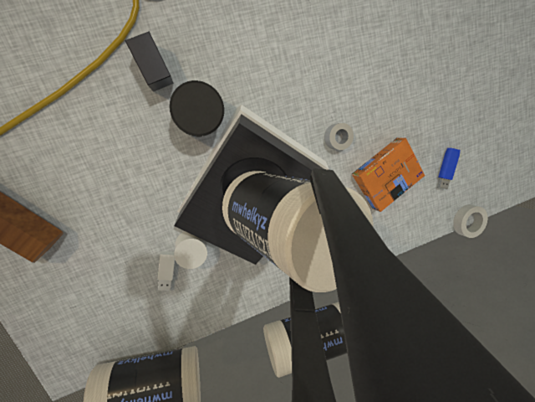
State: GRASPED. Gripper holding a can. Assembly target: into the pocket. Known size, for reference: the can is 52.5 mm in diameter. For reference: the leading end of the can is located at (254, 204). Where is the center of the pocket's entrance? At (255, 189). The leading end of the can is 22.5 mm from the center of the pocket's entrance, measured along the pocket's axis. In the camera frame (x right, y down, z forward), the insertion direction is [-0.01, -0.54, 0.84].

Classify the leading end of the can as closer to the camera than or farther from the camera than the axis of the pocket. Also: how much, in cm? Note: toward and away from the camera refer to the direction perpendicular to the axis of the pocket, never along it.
0.0 cm

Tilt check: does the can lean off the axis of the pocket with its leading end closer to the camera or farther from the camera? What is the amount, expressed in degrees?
23 deg farther

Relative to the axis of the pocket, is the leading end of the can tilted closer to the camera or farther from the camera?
Farther

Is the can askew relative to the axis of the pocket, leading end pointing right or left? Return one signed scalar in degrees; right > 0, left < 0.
-24

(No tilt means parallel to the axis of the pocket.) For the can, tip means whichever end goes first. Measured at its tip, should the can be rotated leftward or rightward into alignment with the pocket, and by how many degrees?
Rightward, 24°
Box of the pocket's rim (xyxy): [222, 159, 287, 216]
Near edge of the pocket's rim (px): (256, 159)
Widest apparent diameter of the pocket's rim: 66 px
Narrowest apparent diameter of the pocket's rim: 56 px
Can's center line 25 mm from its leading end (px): (268, 211)
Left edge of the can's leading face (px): (224, 205)
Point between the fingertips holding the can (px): (308, 227)
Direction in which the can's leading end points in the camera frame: [-0.44, -0.17, 0.88]
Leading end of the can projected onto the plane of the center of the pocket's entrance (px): (255, 190)
